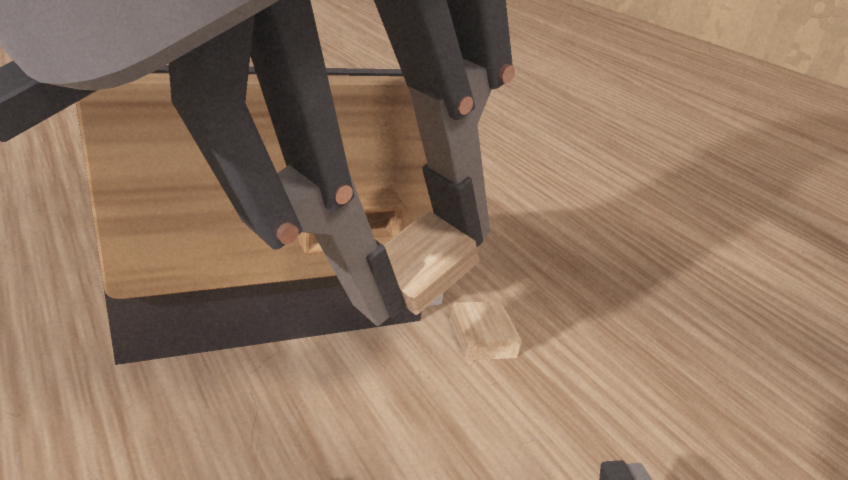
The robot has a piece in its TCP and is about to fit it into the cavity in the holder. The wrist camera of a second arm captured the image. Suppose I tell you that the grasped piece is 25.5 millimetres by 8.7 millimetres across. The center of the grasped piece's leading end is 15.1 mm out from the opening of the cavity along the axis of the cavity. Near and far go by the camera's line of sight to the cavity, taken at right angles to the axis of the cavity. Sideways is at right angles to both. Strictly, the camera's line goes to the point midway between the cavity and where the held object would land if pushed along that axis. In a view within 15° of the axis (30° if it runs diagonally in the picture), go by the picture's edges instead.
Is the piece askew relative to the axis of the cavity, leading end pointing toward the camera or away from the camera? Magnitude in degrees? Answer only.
toward, 11 degrees
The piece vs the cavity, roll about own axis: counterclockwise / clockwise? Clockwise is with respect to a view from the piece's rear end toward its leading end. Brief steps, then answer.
Across its leading end, its midline runs from (368, 266) to (426, 220)
Matched to the cavity, that would run from (367, 253) to (427, 233)
So it's rolled about 25° counterclockwise
Answer: counterclockwise
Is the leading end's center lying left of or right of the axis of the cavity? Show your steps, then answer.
Leading end at (398, 242), cavity at (355, 229)
Gap along the axis ≈ 15.1 mm
Pushed straight in, it lands at (382, 218)
Its miss has a component of 28.5 px right
Scale that way ≈ 3.14 px/mm
Offset = 28.5 / 3.14 = 9.1 mm
Answer: right
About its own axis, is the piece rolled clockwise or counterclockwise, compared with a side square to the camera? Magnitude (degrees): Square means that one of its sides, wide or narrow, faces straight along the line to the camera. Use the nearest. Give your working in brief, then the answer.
Across its leading end, its midline runs from (368, 266) to (426, 220)
Square to the camera, that would run from (375, 274) to (421, 211)
So it's rolled about 23° clockwise
Answer: clockwise, 23 degrees
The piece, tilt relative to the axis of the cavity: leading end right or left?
left
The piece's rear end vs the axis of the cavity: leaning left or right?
right
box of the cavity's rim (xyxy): [314, 213, 396, 246]
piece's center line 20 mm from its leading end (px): (442, 275)
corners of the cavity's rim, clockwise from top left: (315, 219), (396, 213), (393, 239), (314, 246)
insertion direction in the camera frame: [-0.37, -0.51, 0.77]
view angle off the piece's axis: 52 degrees
